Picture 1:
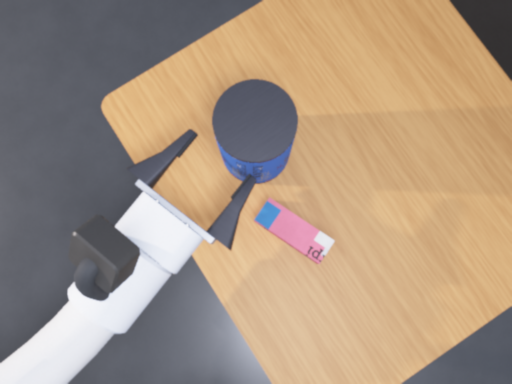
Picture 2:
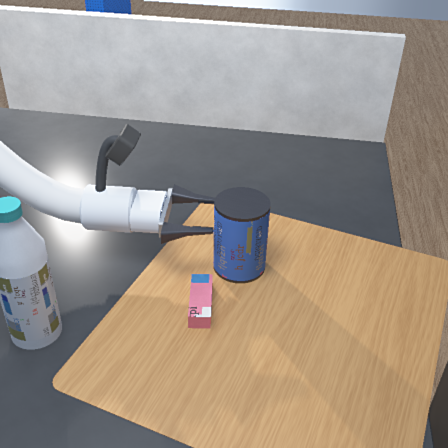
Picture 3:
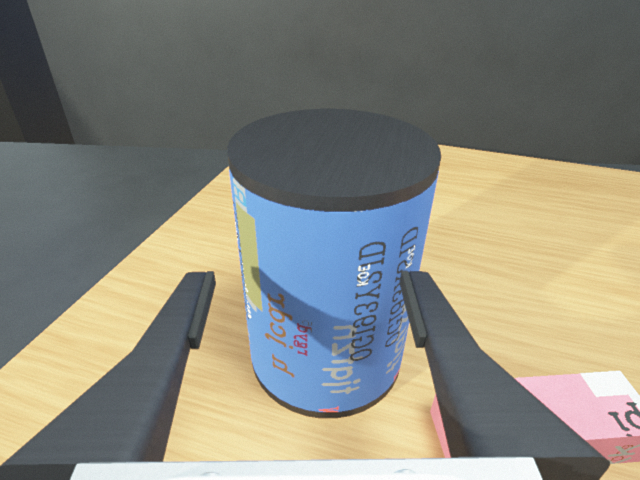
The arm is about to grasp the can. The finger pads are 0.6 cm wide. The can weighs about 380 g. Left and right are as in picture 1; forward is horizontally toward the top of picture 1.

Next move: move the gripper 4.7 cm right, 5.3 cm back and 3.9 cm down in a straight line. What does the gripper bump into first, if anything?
Nothing
